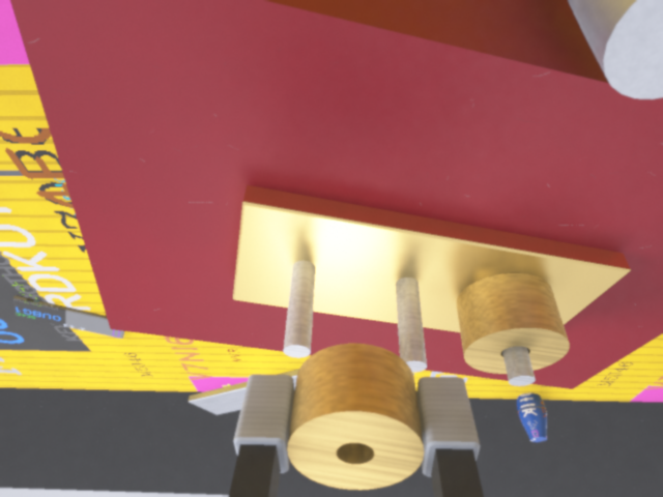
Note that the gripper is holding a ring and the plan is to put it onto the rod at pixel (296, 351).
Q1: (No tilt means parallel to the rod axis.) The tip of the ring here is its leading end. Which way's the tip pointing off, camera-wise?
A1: Away from the camera.

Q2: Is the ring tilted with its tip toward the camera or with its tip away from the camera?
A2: It's tilted 16° with its tip away from the camera.

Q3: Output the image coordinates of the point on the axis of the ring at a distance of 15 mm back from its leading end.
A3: (355, 442)

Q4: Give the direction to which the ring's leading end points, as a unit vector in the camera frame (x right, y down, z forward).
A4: [0.04, -0.57, 0.82]

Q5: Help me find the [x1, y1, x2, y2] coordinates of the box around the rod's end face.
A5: [283, 345, 310, 357]

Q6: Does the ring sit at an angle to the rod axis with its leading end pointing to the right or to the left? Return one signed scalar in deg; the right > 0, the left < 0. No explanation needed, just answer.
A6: 1

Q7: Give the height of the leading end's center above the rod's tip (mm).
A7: 8.3 mm

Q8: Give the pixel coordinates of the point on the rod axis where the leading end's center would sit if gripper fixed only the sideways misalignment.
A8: (294, 383)

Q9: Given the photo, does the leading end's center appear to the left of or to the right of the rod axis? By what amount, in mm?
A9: right, 14.4 mm

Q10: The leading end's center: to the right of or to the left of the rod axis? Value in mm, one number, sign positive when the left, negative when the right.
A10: -14.4

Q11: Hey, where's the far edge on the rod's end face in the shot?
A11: (297, 357)

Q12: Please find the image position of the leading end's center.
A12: (355, 384)

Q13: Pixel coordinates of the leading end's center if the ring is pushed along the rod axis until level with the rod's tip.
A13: (355, 351)

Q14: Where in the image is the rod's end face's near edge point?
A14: (296, 345)

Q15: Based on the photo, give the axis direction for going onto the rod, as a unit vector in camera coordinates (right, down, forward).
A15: [0.03, -0.78, 0.63]
